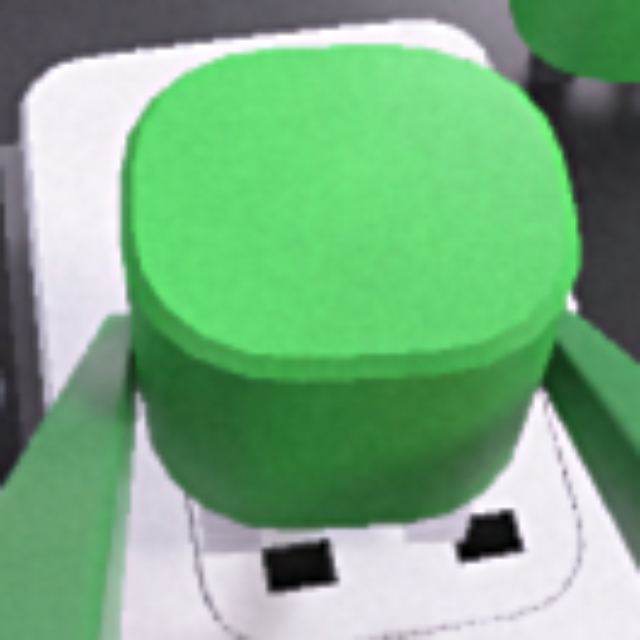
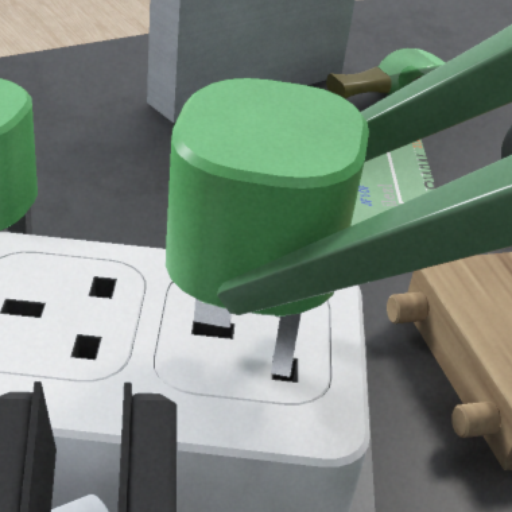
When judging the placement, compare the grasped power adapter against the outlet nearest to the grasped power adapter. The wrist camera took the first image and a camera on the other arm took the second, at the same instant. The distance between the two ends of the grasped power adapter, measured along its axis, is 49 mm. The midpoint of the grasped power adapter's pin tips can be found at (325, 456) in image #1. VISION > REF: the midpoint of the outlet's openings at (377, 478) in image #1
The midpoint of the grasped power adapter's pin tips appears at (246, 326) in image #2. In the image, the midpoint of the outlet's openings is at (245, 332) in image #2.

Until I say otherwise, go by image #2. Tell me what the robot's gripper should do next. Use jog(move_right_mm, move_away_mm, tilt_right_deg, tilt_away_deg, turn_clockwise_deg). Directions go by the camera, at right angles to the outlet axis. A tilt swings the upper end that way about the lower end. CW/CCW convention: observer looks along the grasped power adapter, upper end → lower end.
jog(0.0, 6.5, 0, 0, -6)
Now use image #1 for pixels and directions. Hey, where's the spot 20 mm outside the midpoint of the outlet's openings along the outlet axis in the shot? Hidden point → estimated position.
(391, 393)
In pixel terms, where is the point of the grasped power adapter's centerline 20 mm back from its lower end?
(333, 365)
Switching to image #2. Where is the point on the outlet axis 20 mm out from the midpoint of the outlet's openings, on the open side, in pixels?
(254, 262)
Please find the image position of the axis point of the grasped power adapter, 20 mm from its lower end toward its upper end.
(255, 251)
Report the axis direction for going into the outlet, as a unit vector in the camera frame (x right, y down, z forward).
[-0.05, 0.72, 0.69]
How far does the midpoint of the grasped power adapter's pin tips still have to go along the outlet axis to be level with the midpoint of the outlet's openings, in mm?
7.2 mm
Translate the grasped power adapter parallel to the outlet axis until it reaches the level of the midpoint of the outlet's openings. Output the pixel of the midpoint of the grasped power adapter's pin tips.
(242, 350)
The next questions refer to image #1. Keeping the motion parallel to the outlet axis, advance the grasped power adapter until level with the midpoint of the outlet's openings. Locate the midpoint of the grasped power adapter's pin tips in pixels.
(322, 484)
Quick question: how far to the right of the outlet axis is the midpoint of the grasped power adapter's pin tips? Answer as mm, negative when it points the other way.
-6.3
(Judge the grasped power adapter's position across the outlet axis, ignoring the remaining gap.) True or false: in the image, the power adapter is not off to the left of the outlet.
False
